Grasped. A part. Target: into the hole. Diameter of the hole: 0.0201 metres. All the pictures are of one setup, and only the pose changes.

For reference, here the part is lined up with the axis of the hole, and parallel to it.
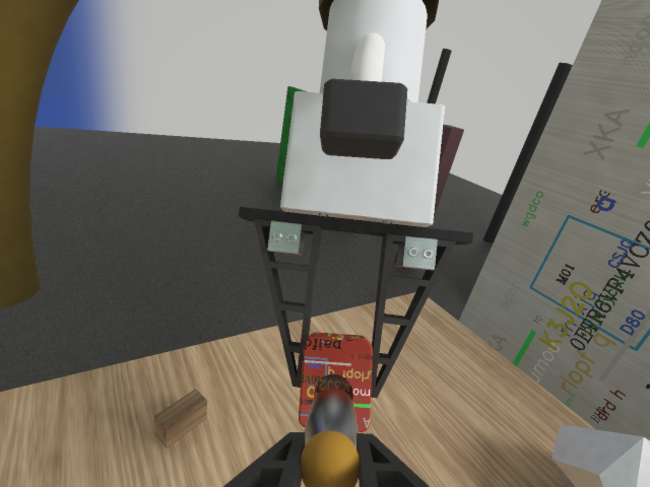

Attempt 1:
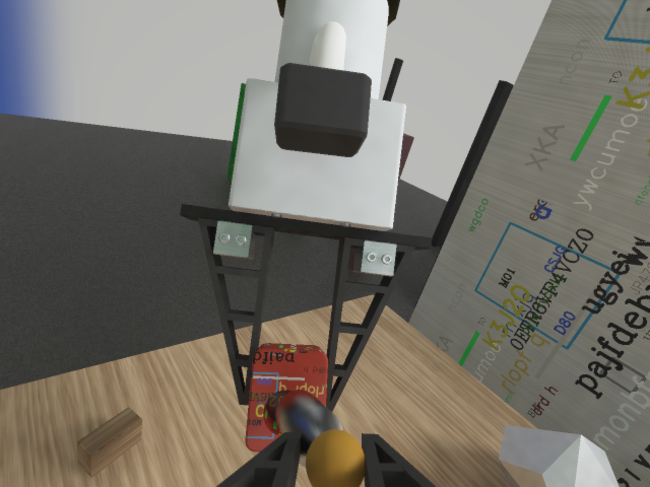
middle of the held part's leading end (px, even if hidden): (297, 413)
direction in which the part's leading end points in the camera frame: [-0.28, 0.18, 0.94]

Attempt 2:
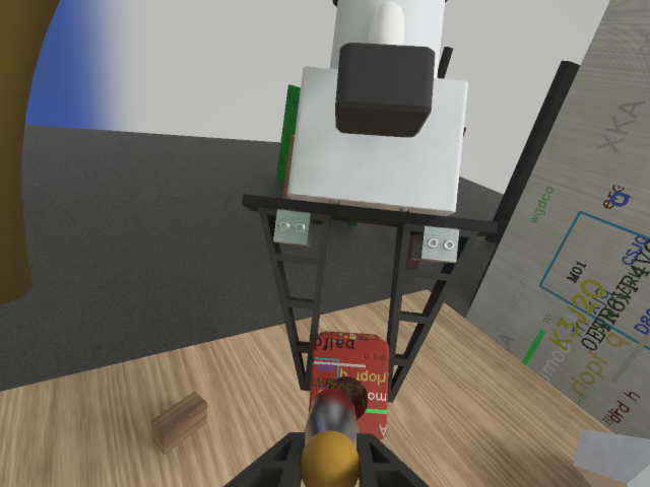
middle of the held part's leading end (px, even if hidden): (332, 410)
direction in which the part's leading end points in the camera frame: [0.04, 0.18, 0.98]

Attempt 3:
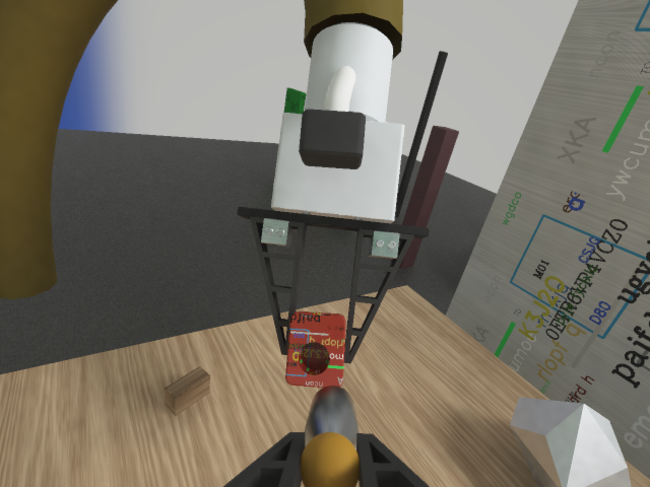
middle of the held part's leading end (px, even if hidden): (332, 408)
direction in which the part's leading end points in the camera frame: [0.04, 0.15, 0.99]

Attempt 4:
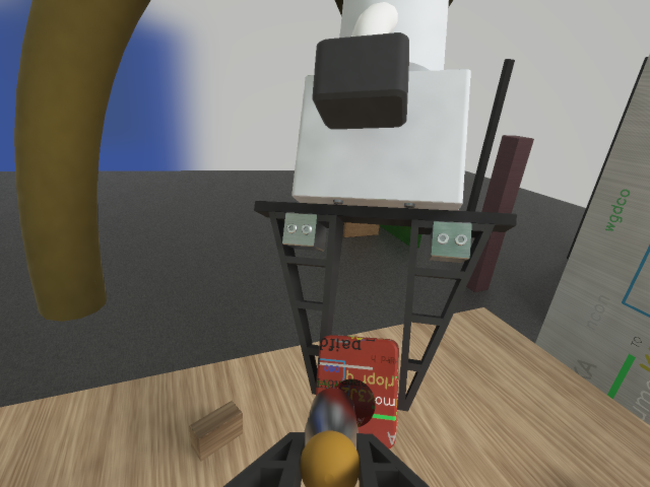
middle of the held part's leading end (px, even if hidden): (332, 410)
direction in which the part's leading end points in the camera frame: [0.04, 0.18, 0.98]

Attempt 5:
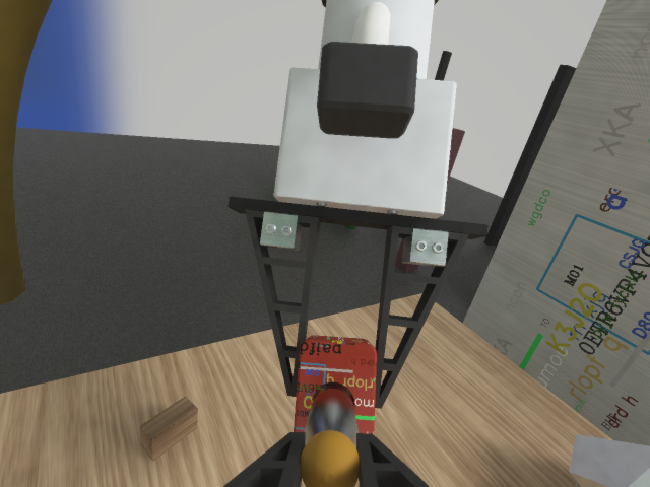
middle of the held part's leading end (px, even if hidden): (332, 411)
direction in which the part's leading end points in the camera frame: [0.04, 0.18, 0.98]

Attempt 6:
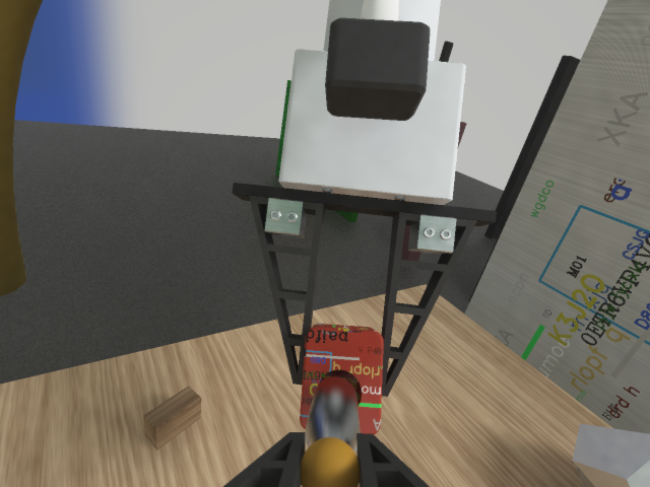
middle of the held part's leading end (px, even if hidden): (335, 398)
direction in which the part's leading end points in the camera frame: [0.06, 0.04, 1.00]

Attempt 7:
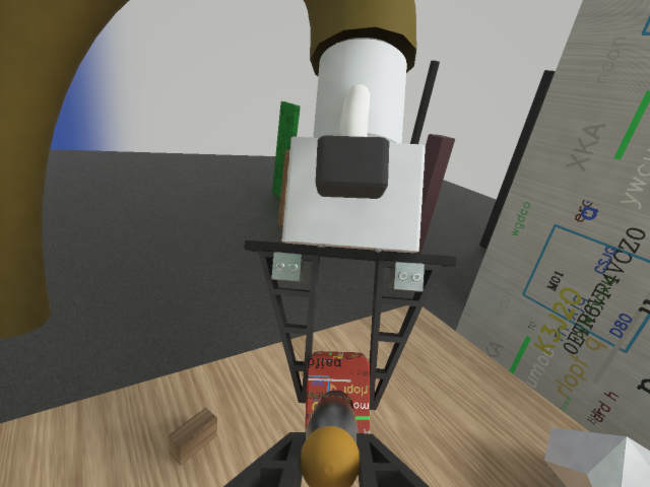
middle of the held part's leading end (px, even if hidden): (333, 420)
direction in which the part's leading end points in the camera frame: [0.04, 0.27, 0.96]
